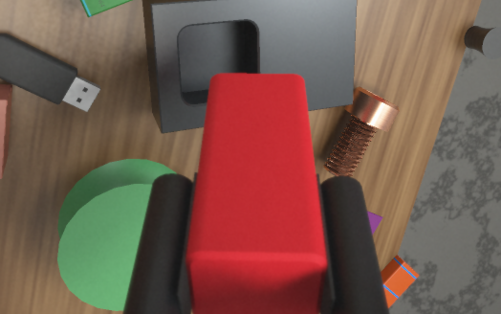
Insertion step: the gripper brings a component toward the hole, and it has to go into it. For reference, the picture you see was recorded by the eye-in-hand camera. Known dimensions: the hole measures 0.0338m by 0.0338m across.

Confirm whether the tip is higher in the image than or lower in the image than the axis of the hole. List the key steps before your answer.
Tip at (256, 108), hole at (220, 63)
Gap along the axis ≈ 44.5 mm
Pushed straight in, it lands at (221, 73)
Its miss has a component of 10.0 px toward the bottom of the picture
Scale that way ≈ 2.29 px/mm
Offset = 10.0 / 2.29 = 4.4 mm
Answer: lower

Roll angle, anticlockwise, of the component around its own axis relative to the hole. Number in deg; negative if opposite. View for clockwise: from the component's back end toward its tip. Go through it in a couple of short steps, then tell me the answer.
Across its tip, its midline runs from (215, 108) to (298, 108)
Matched to the hole, that would run from (215, 107) to (298, 109)
So it's rolled about 2° anticlockwise
Answer: +2

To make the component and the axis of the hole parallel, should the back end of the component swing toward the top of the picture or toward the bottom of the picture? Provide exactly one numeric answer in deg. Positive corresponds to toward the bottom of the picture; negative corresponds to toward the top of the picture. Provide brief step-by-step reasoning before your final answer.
Tip at (256, 108)
50 mm back along its center line: (256, 230)
If it were straight, that would be at (324, 175)
The difference has a component of 56.2 px toward the bottom of the picture
At about 3.47 px/mm, that's 56.2 / 3.47 = 16.2 mm
Its back end leans asin(16.2 / 50) = 19° that way, so its tip points toward the top of the picture
Answer: -19
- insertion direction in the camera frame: [-0.31, -0.28, 0.91]
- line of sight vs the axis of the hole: 22°
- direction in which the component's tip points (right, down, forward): [0.03, -0.59, 0.81]
